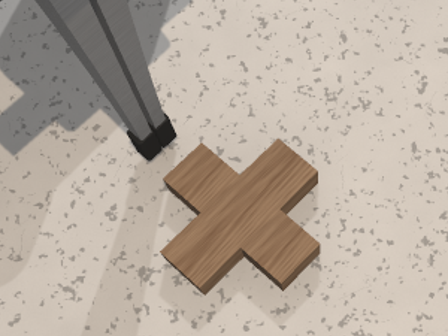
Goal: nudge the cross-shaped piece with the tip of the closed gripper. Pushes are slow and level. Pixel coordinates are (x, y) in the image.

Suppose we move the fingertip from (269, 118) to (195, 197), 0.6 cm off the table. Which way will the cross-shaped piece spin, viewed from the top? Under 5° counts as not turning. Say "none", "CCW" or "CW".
CCW
